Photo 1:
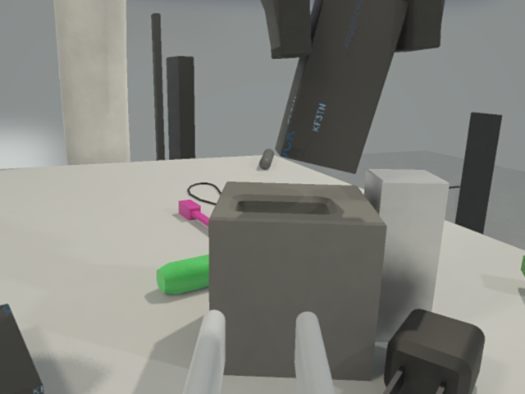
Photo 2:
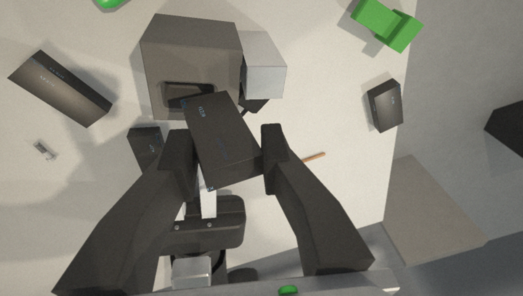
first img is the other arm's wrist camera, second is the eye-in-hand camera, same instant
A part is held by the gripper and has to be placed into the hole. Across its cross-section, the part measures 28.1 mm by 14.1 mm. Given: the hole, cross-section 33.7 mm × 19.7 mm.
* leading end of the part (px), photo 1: (314,161)
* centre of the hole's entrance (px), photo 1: (282,203)
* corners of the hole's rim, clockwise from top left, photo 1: (238,195), (326,198), (332,213), (233,209)
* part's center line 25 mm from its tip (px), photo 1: (334,92)
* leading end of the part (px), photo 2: (205,104)
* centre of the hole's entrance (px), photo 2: (188,97)
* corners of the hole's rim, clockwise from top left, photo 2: (159,82), (215,85), (214,111), (163,109)
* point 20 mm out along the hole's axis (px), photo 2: (187,115)
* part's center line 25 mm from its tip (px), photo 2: (216,129)
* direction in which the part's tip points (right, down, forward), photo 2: [-0.39, -0.66, 0.65]
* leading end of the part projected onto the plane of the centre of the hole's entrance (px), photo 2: (205,92)
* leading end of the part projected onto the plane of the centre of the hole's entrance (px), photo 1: (312,201)
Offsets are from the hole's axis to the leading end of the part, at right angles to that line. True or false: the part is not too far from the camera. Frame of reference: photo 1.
False
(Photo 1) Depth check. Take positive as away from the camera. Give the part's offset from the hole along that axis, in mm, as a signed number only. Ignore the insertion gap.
+5.3
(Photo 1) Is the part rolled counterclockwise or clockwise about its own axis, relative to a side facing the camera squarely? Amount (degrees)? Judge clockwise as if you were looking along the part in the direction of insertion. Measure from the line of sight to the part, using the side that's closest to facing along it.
16 deg counterclockwise
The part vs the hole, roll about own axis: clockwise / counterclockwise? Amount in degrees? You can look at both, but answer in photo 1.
9 deg counterclockwise
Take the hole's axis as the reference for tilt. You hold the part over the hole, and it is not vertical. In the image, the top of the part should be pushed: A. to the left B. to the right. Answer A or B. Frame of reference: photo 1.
A
